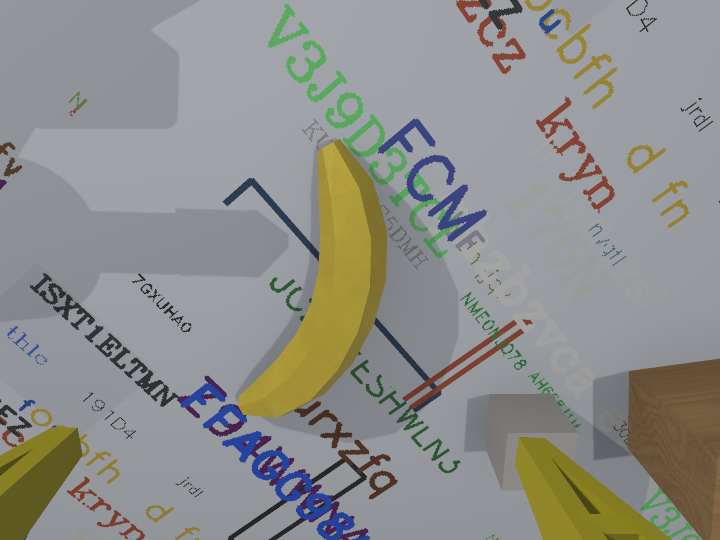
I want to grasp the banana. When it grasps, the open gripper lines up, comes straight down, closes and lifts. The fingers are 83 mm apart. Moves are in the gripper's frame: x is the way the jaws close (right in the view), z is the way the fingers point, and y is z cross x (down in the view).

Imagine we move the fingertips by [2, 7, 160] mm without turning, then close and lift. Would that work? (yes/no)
yes
